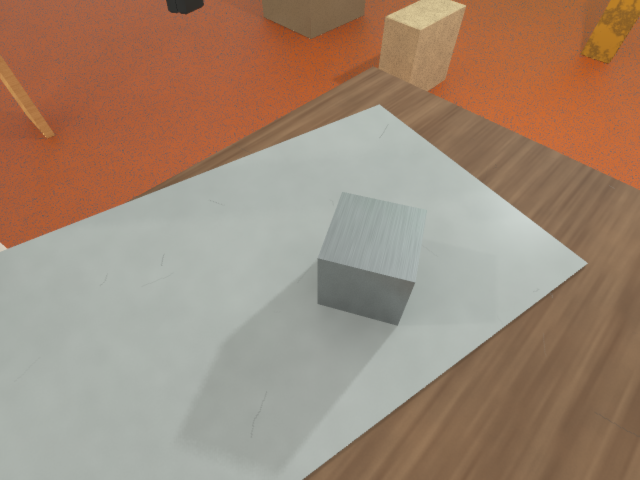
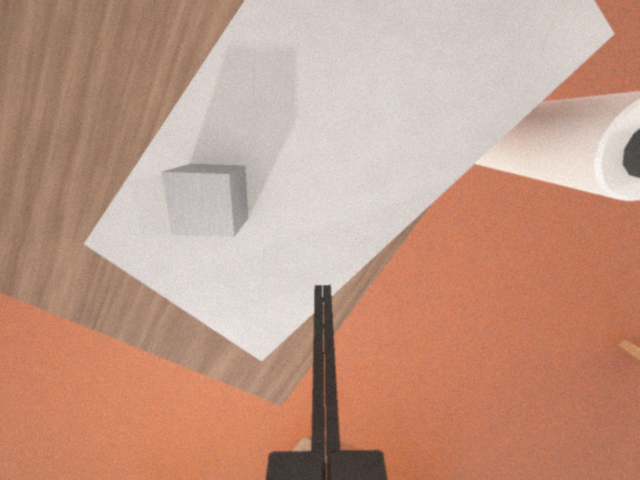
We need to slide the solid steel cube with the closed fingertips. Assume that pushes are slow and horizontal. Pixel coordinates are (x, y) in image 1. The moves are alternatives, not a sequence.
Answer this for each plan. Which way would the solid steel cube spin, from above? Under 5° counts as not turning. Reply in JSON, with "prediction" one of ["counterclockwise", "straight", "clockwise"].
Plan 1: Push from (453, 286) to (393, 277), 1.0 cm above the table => {"prediction": "straight"}
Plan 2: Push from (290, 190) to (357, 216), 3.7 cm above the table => {"prediction": "clockwise"}
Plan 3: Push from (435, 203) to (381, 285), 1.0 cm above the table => {"prediction": "clockwise"}
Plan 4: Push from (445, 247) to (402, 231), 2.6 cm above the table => {"prediction": "counterclockwise"}
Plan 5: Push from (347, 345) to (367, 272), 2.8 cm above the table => {"prediction": "straight"}
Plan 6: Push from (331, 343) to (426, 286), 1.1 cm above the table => {"prediction": "counterclockwise"}
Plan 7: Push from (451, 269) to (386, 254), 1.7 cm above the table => {"prediction": "counterclockwise"}
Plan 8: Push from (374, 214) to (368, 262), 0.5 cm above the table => {"prediction": "straight"}
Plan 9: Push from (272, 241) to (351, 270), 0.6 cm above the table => {"prediction": "straight"}
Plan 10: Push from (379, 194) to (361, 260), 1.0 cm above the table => {"prediction": "counterclockwise"}
